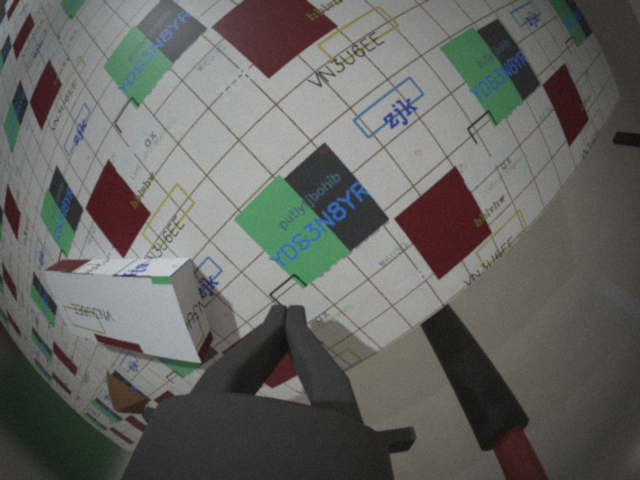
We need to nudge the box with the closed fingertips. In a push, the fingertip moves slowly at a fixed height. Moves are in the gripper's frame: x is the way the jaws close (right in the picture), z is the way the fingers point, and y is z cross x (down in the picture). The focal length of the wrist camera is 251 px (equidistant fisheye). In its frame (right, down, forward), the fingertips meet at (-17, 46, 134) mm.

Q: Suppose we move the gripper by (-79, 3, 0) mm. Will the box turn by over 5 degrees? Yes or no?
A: No

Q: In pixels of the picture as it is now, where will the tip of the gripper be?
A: (168, 316)

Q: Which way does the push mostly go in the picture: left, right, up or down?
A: left

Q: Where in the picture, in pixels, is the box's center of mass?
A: (112, 304)

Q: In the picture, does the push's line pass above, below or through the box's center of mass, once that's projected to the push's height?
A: Through it

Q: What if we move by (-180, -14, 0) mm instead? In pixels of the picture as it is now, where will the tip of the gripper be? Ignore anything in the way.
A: (72, 279)

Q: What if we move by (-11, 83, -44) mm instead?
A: (276, 453)

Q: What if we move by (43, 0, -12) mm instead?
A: (368, 334)
